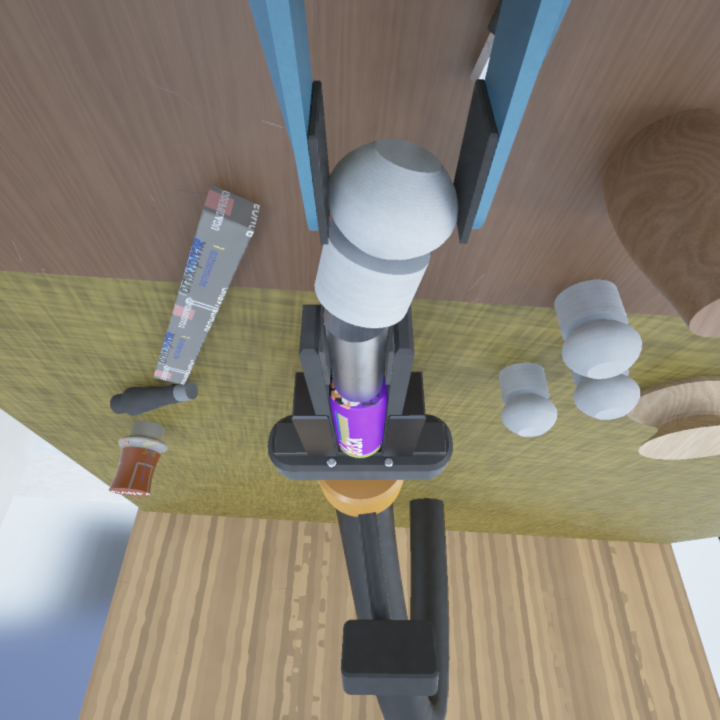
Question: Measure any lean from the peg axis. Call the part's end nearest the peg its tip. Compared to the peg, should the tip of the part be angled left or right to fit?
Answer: Right.
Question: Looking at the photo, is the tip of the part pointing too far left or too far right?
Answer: It's pointing too far left.
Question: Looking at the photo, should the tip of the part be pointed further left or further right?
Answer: It should be pointed further right.
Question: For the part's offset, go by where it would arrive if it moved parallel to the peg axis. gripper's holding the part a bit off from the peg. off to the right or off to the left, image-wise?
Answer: to the right
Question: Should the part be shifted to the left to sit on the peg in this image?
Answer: Yes
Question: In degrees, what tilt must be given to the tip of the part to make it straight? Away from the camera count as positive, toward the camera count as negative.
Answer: +14°
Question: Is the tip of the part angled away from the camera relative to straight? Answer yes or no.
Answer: no
